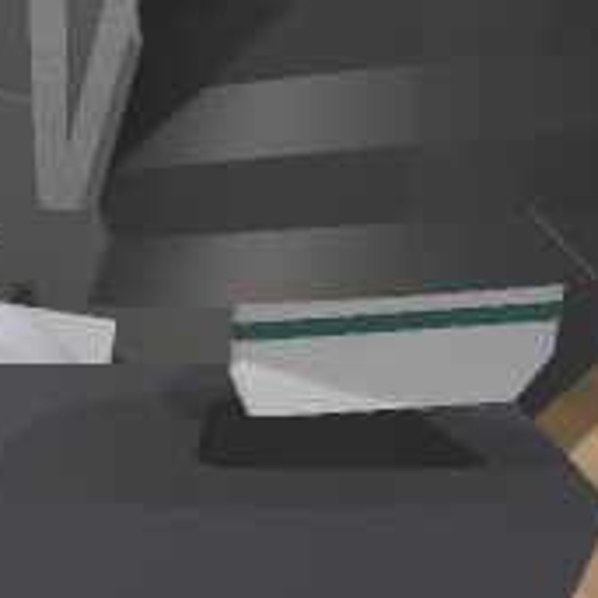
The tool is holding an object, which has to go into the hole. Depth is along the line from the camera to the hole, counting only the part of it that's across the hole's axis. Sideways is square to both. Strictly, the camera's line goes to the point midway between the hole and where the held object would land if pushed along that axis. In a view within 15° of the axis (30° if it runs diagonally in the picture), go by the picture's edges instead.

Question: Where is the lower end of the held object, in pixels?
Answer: [362, 400]
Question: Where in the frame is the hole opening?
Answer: [322, 431]
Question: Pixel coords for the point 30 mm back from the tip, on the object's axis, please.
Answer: [399, 68]
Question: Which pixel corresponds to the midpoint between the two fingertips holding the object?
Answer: [381, 178]
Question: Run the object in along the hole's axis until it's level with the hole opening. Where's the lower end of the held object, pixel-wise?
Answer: [342, 466]
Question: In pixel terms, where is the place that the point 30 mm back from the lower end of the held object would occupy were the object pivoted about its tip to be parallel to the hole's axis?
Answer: [462, 74]
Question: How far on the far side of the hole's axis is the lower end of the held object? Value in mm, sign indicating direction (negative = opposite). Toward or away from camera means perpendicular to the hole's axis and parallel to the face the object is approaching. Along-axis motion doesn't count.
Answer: -8
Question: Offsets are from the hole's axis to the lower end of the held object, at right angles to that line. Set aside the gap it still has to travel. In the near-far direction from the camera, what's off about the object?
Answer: It's too near the camera.
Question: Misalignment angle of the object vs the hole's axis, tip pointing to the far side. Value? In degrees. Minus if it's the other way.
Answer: -15
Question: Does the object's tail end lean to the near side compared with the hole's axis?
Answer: No
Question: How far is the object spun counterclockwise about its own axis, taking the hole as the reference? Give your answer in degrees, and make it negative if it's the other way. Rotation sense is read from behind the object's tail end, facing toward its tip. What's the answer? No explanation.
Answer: -3
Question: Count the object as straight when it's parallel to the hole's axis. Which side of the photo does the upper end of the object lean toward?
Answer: The left.
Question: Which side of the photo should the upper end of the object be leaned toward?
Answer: The right.
